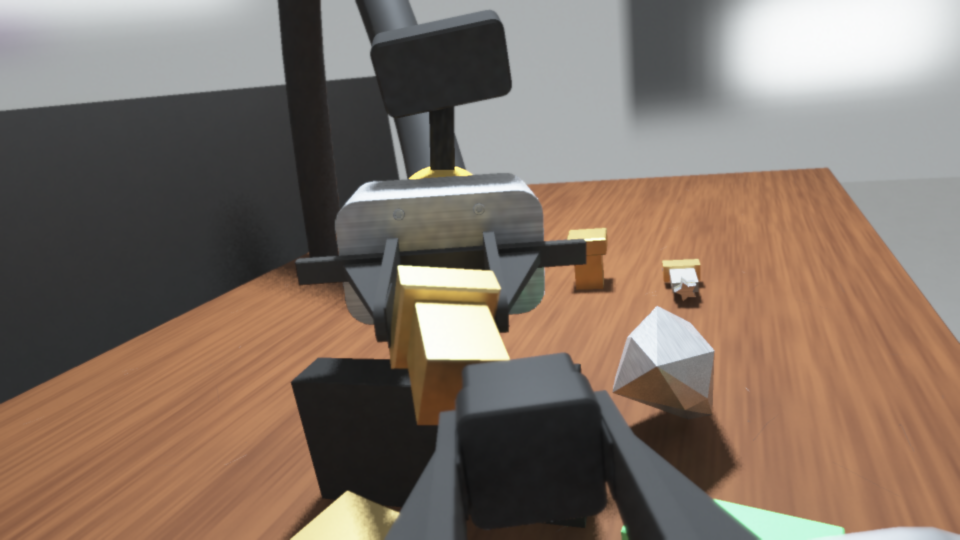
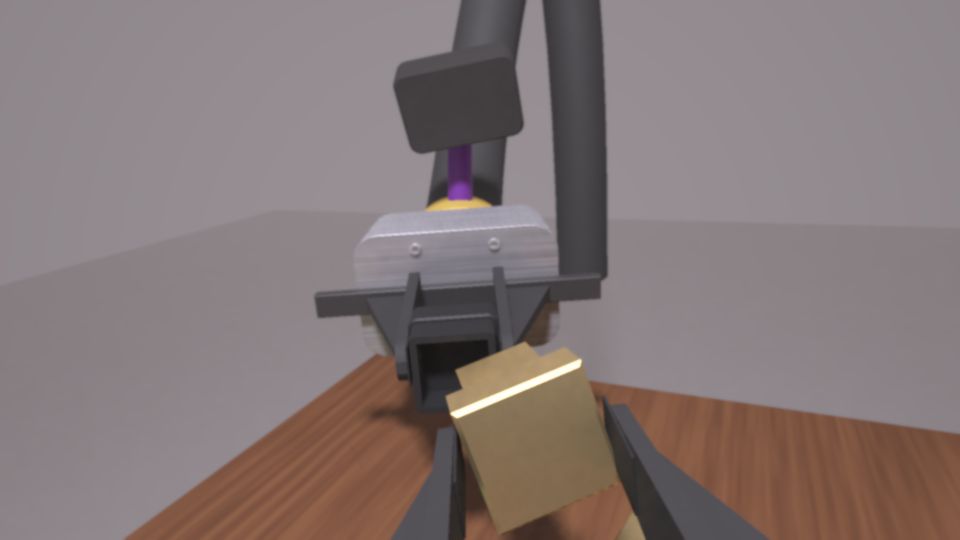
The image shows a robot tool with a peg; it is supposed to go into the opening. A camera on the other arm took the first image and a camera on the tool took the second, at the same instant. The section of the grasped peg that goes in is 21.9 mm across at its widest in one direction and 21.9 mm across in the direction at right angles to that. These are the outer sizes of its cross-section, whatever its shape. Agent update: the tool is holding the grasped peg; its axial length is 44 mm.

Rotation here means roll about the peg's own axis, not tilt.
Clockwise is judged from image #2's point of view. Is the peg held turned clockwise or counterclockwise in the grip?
Counterclockwise
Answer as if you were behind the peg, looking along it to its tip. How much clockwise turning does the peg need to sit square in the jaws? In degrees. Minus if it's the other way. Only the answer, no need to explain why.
12
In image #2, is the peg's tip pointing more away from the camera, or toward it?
Away
